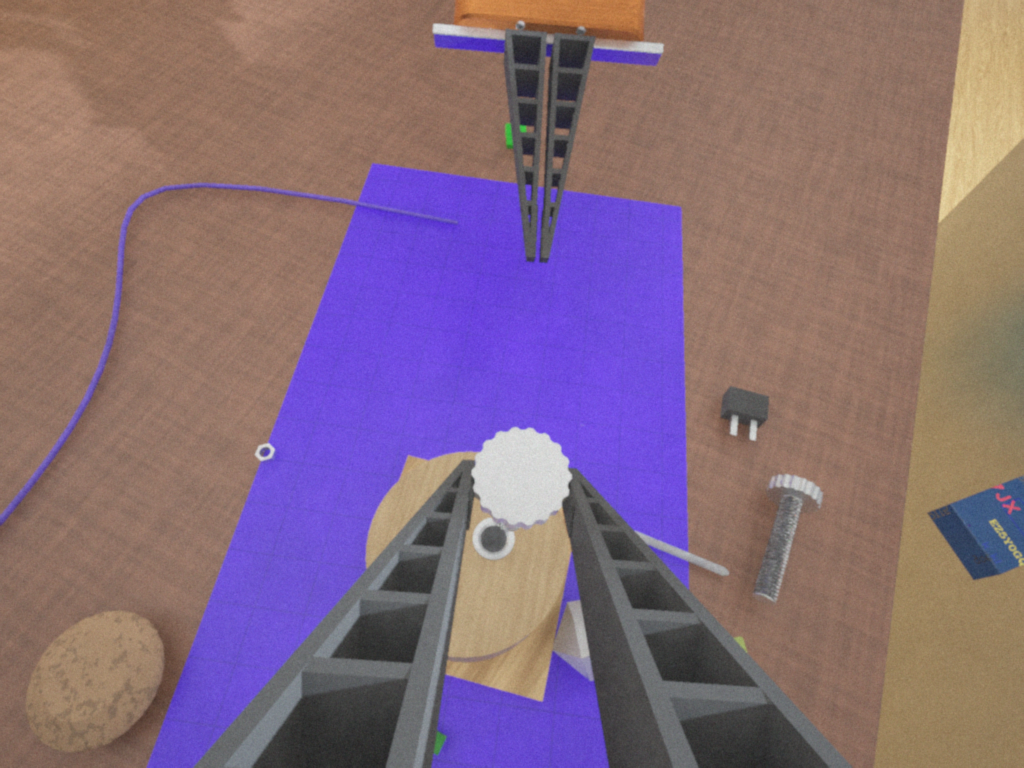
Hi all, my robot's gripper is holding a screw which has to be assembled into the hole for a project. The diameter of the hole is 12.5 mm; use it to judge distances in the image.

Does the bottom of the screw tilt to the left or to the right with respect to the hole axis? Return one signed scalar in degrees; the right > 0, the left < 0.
0
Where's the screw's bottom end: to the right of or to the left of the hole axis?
Right
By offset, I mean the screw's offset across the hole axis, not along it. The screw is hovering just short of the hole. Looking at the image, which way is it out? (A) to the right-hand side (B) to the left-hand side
A
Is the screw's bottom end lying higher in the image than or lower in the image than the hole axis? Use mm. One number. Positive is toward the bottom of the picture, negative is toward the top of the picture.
0.9
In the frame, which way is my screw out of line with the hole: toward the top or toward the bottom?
bottom
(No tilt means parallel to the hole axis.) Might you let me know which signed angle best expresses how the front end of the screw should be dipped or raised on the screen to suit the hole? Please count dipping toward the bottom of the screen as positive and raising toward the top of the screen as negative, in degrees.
+5°
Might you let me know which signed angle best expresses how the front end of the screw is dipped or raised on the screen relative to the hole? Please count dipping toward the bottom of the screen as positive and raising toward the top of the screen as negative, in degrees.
-5°
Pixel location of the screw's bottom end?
(509, 517)
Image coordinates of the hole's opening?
(493, 538)
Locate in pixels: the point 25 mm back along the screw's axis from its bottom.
(513, 505)
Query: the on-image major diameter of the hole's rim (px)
27
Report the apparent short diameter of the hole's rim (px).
27
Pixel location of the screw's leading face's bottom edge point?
(509, 532)
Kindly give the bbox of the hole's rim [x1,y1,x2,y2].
[480, 524, 507, 551]
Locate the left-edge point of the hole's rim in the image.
(480, 537)
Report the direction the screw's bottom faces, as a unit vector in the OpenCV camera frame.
[-0.05, 0.40, 0.92]
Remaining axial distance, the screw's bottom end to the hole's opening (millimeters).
Hard to tell when looking along the axis: probably 23 to 51 mm. A side view would help.
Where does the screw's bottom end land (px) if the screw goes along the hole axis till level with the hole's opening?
(505, 540)
